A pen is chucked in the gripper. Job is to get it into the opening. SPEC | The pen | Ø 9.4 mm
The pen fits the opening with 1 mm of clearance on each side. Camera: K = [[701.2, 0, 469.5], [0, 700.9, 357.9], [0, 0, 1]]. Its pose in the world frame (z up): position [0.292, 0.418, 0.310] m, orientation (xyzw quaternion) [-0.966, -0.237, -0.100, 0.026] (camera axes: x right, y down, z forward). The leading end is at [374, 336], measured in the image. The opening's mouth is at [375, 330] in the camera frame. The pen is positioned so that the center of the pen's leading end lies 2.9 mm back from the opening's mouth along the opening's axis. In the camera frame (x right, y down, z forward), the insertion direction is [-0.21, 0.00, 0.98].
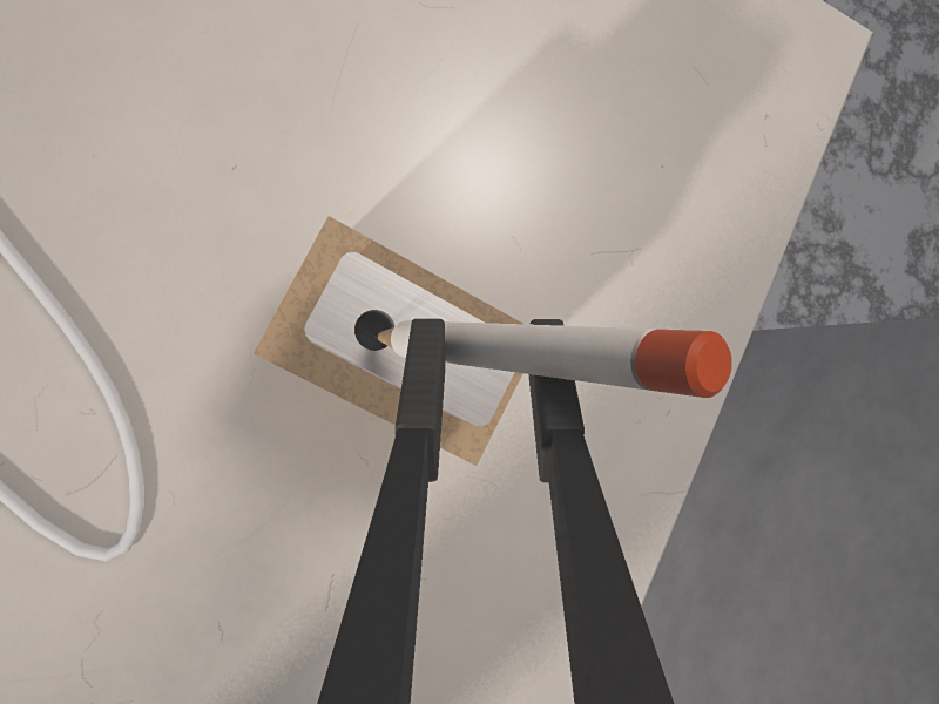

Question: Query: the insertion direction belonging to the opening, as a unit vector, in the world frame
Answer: [0.00, 0.00, -1.00]

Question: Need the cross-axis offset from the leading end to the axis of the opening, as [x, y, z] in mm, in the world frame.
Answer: [-0.6, 1.7, 0.0]

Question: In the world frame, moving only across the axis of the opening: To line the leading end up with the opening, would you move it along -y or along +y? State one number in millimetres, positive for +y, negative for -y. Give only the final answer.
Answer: +2

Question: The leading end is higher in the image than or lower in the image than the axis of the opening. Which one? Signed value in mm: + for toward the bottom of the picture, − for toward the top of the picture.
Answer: +2

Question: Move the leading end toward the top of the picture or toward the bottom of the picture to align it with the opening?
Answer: up

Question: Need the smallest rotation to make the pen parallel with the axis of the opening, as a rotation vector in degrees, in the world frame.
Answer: [6, -19, 0]

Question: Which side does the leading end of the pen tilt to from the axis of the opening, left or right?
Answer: left

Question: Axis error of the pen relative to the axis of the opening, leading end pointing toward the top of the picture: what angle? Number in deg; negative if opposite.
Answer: +4

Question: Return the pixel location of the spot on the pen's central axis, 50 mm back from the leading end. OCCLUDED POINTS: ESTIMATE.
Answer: [470, 344]

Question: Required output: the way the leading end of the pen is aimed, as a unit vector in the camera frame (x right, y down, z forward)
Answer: [-0.53, -0.06, 0.85]

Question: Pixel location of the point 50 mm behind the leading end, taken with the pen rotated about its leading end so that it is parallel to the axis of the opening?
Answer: [392, 328]

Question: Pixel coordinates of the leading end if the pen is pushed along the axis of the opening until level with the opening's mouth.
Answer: [374, 336]

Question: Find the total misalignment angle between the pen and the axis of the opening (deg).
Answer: 20°
